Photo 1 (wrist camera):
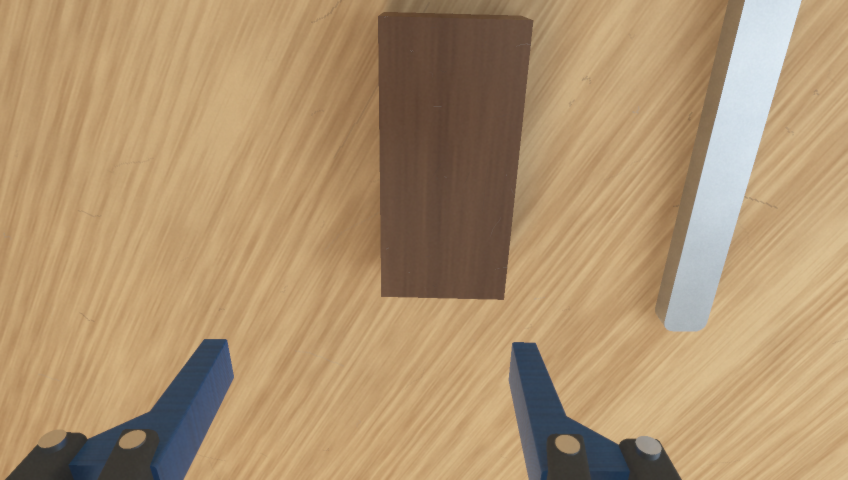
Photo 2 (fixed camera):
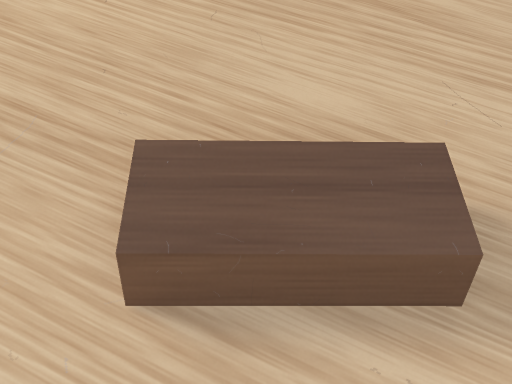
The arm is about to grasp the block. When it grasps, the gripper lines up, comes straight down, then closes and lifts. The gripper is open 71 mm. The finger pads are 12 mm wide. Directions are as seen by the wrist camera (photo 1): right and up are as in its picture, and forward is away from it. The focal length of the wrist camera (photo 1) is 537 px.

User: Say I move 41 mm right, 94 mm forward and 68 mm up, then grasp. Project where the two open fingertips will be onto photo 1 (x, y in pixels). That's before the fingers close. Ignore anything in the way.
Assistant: [404, 153] and [570, 154]

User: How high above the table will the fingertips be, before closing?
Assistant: 8 mm

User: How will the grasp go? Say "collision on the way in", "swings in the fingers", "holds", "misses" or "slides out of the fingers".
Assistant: collision on the way in

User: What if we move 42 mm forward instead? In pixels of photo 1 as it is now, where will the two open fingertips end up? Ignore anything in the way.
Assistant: [276, 330] and [489, 333]

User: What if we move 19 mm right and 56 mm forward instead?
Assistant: [339, 324] and [537, 326]
